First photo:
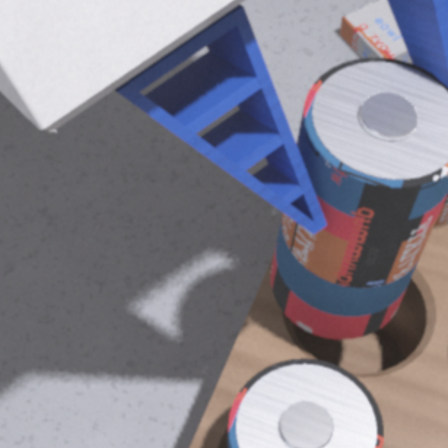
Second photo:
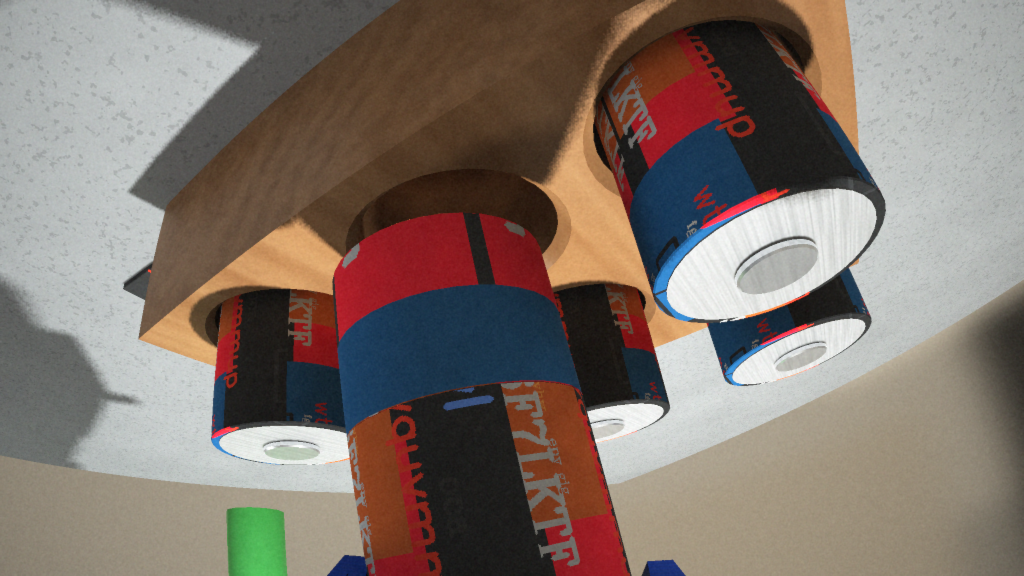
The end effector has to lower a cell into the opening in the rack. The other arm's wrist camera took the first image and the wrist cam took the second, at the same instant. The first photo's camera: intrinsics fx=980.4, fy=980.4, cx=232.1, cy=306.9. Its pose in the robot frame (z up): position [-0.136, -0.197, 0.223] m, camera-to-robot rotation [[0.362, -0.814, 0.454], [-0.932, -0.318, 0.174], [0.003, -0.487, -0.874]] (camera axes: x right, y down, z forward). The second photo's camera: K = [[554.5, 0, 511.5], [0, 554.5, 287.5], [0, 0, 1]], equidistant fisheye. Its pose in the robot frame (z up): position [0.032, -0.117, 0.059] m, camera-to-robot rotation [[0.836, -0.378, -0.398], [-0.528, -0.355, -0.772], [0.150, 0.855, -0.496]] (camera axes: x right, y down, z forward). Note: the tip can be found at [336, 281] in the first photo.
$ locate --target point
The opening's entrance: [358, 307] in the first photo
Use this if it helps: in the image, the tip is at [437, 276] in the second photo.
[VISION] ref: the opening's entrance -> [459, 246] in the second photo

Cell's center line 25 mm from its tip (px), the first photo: [354, 224]
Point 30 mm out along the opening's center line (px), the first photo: [374, 243]
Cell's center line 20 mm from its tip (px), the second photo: [460, 397]
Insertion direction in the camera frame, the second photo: [-0.15, -0.85, 0.50]
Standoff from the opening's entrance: 9.0 mm
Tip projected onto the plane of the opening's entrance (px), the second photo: [433, 230]
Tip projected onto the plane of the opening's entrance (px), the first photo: [332, 299]

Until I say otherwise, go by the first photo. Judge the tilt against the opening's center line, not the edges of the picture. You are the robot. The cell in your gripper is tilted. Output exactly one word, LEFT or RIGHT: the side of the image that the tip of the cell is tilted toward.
LEFT

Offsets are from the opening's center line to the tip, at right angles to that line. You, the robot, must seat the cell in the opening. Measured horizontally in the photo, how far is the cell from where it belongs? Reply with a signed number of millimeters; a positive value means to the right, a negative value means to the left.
-6.9 mm

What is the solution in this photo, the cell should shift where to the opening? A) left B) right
B

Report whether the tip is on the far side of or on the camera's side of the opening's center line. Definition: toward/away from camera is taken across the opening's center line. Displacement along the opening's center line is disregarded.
Far side

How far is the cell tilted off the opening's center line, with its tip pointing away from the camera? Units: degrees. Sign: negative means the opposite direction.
-2

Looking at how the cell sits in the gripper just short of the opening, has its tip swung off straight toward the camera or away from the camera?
Its tip has swung 2° toward the camera.

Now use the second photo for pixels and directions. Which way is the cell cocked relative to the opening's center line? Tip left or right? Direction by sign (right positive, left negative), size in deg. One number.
-4

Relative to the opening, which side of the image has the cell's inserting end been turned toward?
Left
